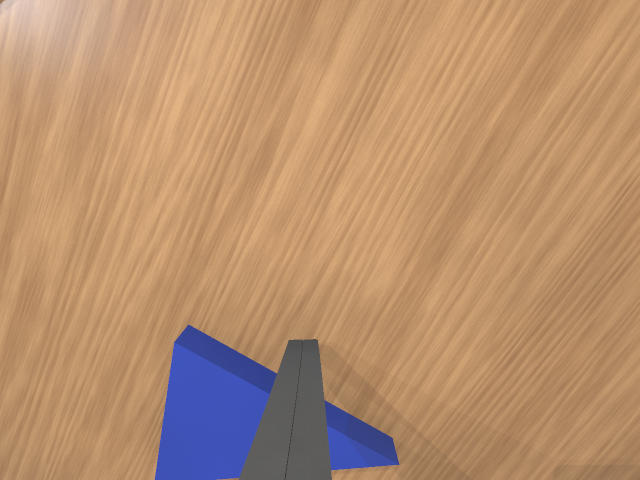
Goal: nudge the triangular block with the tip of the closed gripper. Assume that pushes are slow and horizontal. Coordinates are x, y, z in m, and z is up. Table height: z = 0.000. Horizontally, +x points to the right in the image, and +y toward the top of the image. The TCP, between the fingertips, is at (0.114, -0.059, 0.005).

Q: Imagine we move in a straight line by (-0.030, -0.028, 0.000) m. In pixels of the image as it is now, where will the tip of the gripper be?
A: (240, 398)

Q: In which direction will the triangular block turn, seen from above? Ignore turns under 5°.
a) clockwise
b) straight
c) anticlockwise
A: c

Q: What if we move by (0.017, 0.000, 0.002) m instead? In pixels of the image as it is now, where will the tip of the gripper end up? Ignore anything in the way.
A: (341, 346)
